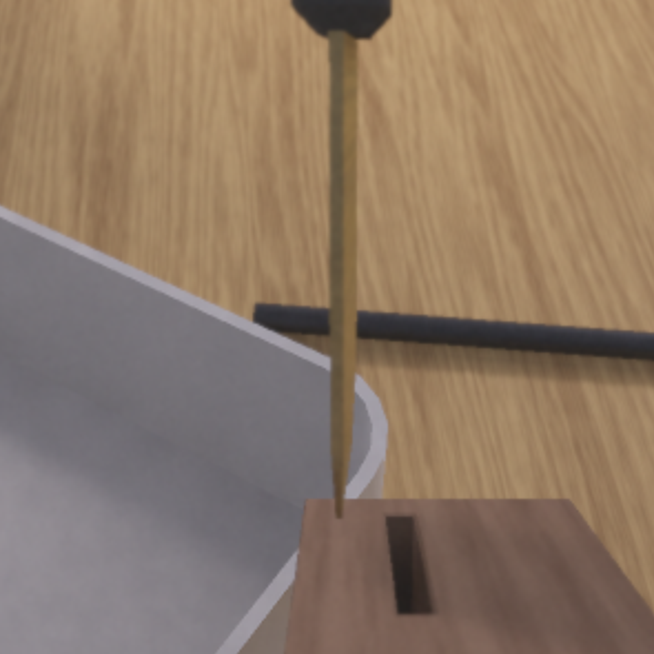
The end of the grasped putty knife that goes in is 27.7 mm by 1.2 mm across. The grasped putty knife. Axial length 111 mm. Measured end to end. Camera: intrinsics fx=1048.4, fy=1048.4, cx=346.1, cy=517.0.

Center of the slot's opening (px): (406, 556)
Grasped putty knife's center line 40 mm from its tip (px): (345, 50)
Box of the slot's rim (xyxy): [385, 513, 434, 613]
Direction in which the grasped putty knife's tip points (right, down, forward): [0.00, 0.92, 0.39]
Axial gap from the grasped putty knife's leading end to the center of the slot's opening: 6.9 mm
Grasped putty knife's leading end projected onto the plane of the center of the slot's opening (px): (344, 541)
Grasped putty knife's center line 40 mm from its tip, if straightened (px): (344, 54)
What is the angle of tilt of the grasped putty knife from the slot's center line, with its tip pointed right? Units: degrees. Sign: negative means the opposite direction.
0
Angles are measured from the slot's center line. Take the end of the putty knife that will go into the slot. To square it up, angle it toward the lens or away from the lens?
Toward the lens
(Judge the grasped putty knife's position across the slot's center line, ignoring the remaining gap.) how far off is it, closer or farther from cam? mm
farther, 4.6 mm
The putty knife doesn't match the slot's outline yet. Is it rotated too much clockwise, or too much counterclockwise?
It's rotated too much clockwise.
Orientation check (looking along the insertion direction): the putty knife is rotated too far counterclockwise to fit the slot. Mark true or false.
False
